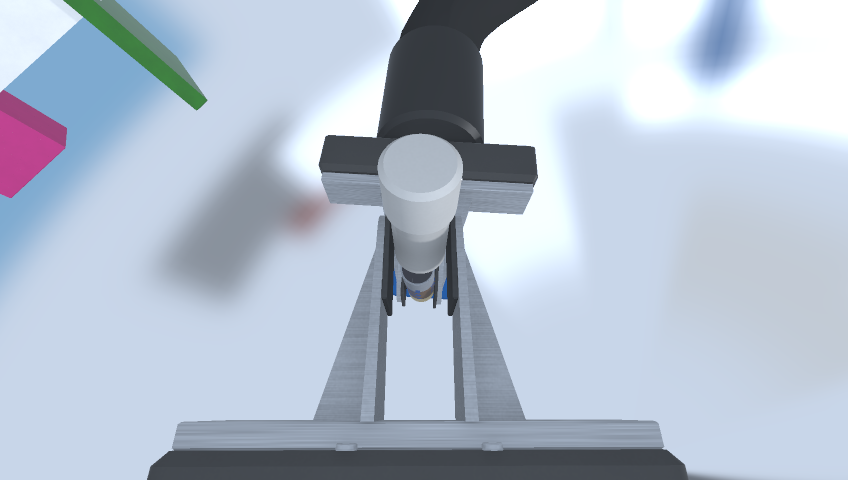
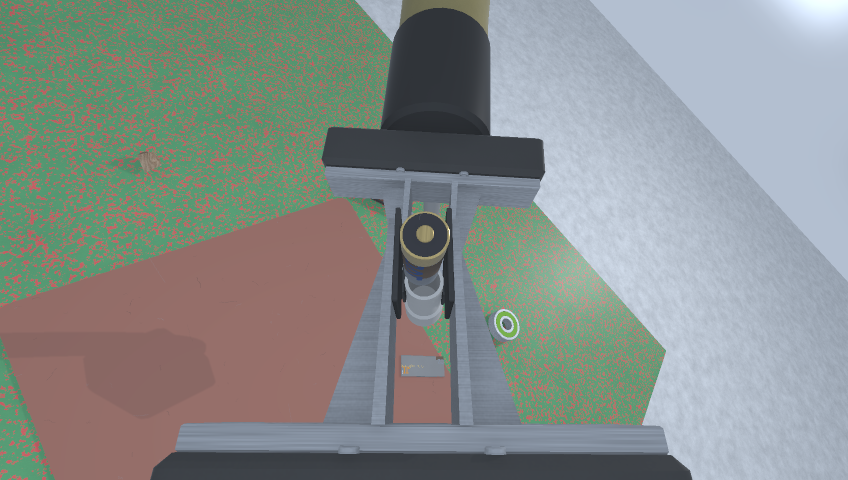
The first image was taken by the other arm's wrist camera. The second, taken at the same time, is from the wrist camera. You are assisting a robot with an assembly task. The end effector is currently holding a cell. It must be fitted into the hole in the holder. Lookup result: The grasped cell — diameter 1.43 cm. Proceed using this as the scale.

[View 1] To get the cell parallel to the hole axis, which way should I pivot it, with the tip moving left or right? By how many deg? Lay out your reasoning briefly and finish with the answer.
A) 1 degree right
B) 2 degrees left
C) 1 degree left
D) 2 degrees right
Tip at (417, 268)
50 mm back along its center line: (421, 289)
If it were straight, that would be at (417, 304)
The difference has a component of 3.5 px right
At about 1.85 px/mm, that's 3.5 / 1.85 = 1.9 mm
Its tail end leans asin(1.9 / 50) = 2° that way, so its tip points left
Final answer: D
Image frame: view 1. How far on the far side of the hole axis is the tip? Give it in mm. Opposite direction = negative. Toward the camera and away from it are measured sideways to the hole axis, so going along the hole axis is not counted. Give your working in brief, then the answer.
Tip at (417, 268), hole at (420, 250)
Gap along the axis ≈ 21.6 mm
Pushed straight in, it lands at (417, 245)
Its miss has a component of 5.1 px farther from the camera
Scale that way ≈ 2.46 px/mm
Offset = 5.1 / 2.46 = 2.1 mm
Final answer: 2.1
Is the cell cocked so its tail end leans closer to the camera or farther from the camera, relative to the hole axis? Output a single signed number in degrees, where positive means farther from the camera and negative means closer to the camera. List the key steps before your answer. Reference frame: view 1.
Tip at (417, 268)
50 mm back along its center line: (421, 289)
If it were straight, that would be at (417, 304)
The difference has a component of 15.2 px farther from the camera
At about 1.77 px/mm, that's 15.2 / 1.77 = 8.6 mm
Its tail end leans asin(8.6 / 50) = 10° that way, so its tip points closer to the camera
Final answer: 10
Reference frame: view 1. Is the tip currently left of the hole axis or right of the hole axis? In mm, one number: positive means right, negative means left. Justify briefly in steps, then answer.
Tip at (417, 268), hole at (420, 250)
Gap along the axis ≈ 21.6 mm
Pushed straight in, it lands at (417, 245)
Its miss has a component of 3.1 px left
Scale that way ≈ 2.74 px/mm
Offset = 3.1 / 2.74 = 1.1 mm
Final answer: -1.1
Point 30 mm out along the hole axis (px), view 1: (420, 280)
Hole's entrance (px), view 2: (424, 281)
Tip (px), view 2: (421, 268)
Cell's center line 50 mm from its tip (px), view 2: (425, 234)
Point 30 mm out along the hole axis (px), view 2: (424, 256)
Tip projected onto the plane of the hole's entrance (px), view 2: (421, 285)
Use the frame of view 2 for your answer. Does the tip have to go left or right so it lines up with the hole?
Right
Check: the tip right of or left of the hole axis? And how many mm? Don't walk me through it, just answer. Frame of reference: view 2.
Left, 1.3 mm
